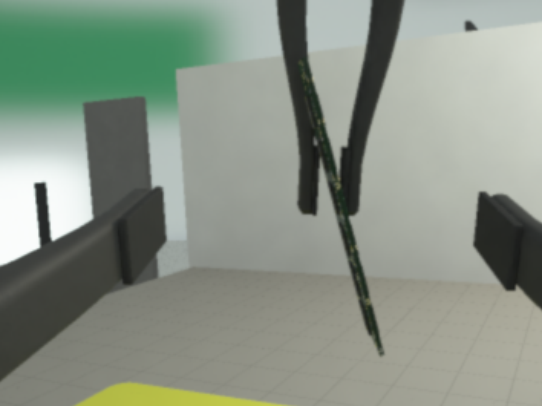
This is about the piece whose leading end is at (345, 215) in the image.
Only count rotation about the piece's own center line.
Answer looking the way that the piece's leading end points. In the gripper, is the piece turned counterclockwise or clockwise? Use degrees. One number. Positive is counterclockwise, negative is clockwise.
-18

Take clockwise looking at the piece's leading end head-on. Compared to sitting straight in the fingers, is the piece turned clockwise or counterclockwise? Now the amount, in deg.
Counterclockwise, 18°
